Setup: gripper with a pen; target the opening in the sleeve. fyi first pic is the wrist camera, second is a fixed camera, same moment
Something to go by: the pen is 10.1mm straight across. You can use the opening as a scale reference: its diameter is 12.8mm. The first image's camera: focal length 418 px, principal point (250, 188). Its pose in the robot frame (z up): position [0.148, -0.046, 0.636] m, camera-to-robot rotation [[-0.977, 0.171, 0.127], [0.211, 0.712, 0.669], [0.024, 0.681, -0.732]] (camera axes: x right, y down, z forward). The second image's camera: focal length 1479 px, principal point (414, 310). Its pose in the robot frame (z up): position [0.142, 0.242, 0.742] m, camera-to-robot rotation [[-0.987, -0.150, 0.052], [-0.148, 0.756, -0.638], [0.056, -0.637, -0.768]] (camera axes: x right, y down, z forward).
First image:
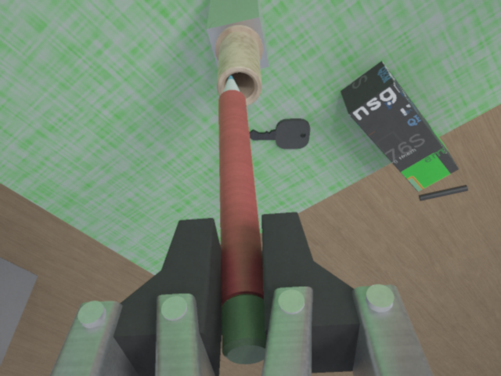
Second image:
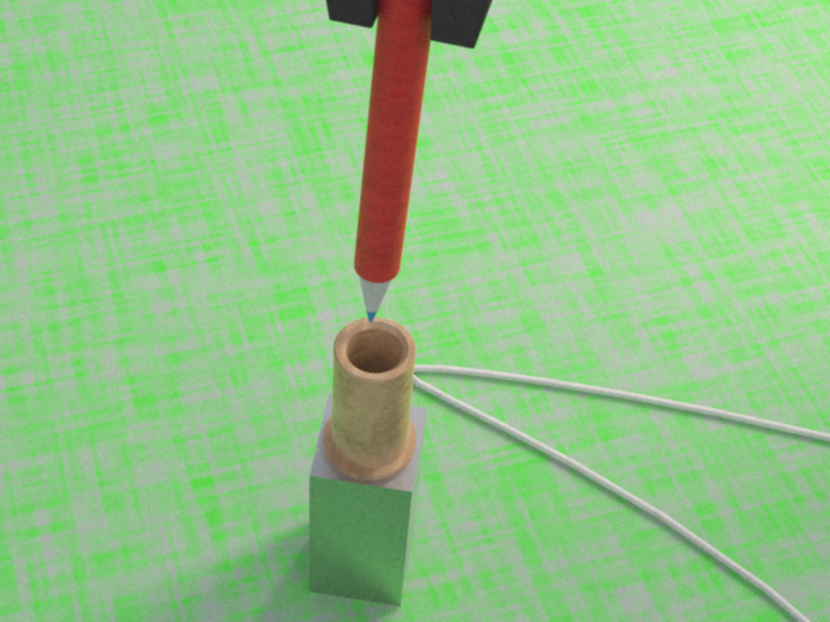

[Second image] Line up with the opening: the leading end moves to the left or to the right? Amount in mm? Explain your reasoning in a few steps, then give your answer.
Leading end at (370, 320), opening at (374, 347)
Gap along the axis ≈ 1.4 mm
Pushed straight in, it lands at (370, 324)
Its miss has a component of 5.8 px to the left
Scale that way ≈ 4.45 px/mm
Offset = 5.8 / 4.45 = 1.3 mm
Final answer: right, 1.3 mm

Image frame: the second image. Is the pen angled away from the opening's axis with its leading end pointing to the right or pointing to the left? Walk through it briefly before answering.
Leading end at (370, 320)
50 mm back along its center line: (388, 164)
If it were straight, that would be at (379, 161)
The difference has a component of 9.8 px to the right
At about 5.02 px/mm, that's 9.8 / 5.02 = 2.0 mm
Its rear end leans asin(2.0 / 50) = 2° that way, so its leading end points to the left
Final answer: left

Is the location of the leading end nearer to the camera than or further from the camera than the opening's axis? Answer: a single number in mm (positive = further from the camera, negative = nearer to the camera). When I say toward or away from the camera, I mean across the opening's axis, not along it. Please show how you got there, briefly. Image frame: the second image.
The second image: leading end at (370, 320), opening at (374, 347)
The first image: leading end at (230, 76), opening at (239, 87)
Let g be the gap along the axis, d the offset away from the second image's camera, and s the offset to the right in the second image
s ≈ -1.3 mm
In the second image it looks 6.1 mm out along the axis: 0.62 g + 0.79 d = 6.1
In the first image it looks -4.4 mm out along the axis: 0.49 g - 0.82 d - 0.3 s = -4.4
Solving: g = 1.4 mm, d = 6.7 mm
Final answer: 6.7

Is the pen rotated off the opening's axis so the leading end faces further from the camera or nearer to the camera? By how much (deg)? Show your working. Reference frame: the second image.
Leading end at (370, 320)
50 mm back along its center line: (388, 164)
If it were straight, that would be at (379, 161)
The difference has a component of 1.9 px nearer to the camera
At about 3.54 px/mm, that's 1.9 / 3.54 = 0.5 mm
Its rear end leans asin(0.5 / 50) = 1° that way, so its leading end points further from the camera
Final answer: further, 1 degree
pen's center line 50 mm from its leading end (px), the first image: (235, 154)
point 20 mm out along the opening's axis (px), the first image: (239, 114)
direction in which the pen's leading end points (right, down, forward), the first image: [-0.06, -0.68, 0.73]
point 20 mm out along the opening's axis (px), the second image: (378, 289)
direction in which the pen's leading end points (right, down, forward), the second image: [-0.10, 0.63, 0.77]
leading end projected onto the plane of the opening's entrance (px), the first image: (230, 74)

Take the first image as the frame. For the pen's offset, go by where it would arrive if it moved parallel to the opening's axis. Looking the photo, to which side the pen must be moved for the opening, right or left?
Right

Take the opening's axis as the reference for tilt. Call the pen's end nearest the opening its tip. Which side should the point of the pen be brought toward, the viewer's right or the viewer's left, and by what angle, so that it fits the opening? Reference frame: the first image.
The viewer's right, 2°

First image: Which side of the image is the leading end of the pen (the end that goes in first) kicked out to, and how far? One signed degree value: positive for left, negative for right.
2°
